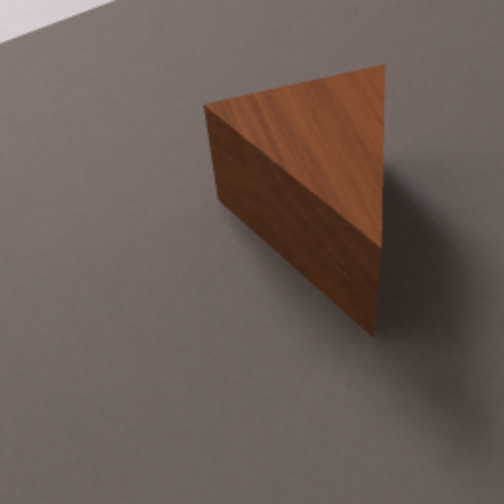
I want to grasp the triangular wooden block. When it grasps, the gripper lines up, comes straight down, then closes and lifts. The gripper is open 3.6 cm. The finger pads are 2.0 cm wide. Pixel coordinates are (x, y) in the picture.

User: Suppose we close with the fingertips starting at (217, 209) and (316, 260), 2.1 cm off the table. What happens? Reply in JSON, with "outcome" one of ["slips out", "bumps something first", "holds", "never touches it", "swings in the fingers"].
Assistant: {"outcome": "bumps something first"}
